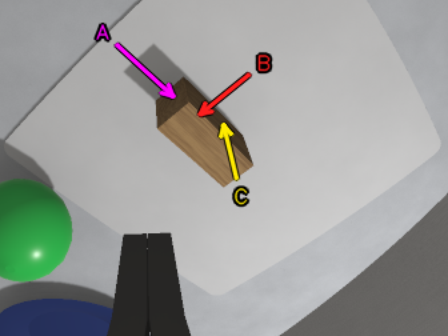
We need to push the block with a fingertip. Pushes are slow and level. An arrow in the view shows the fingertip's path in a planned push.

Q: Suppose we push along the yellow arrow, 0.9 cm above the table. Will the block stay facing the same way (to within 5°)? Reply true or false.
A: false
